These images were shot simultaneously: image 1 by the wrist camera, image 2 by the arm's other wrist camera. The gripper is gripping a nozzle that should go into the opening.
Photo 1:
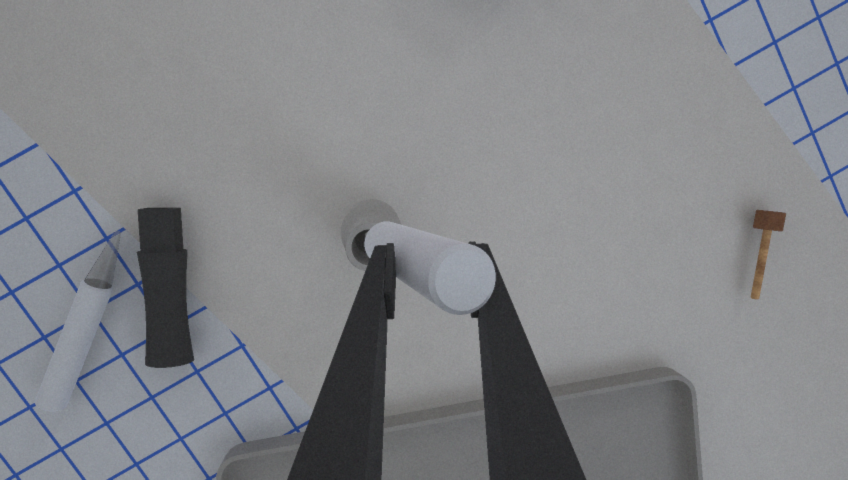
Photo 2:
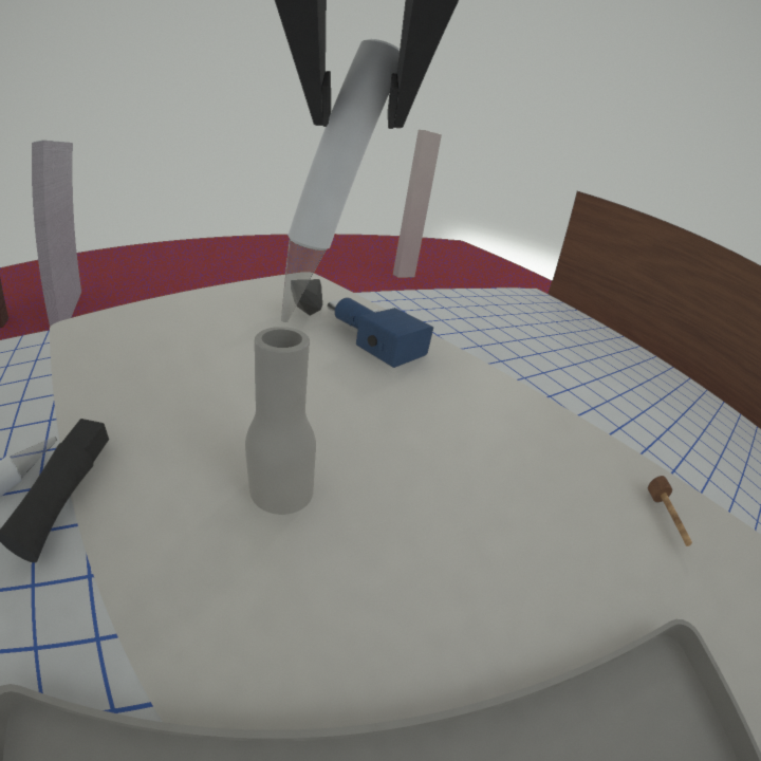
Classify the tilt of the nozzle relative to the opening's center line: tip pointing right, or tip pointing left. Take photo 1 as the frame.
Left

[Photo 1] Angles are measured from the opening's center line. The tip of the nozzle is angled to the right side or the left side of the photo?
It is angled to the left side.

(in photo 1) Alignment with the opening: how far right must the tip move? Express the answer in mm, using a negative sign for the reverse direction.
0.3

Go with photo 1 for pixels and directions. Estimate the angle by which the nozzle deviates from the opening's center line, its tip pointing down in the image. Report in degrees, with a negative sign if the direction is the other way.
1.4

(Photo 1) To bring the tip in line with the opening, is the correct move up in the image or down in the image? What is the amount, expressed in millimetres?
Down, 5.0 mm

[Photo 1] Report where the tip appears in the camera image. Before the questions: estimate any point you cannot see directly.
(368, 235)

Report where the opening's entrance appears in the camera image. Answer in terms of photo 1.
(369, 247)

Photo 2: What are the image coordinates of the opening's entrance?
(282, 338)

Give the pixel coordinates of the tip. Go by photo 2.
(284, 320)

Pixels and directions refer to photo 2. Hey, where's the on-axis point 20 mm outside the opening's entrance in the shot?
(285, 279)

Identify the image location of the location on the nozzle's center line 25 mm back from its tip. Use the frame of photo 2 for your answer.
(306, 249)

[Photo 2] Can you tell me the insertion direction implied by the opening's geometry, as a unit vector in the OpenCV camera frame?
[-0.15, 0.84, 0.52]

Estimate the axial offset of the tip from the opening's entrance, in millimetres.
3.9 mm

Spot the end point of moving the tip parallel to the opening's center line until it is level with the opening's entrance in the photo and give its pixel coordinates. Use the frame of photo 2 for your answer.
(283, 331)

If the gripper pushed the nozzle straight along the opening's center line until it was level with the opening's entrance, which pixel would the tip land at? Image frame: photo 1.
(368, 233)

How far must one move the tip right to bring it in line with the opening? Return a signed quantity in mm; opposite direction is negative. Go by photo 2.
-0.5
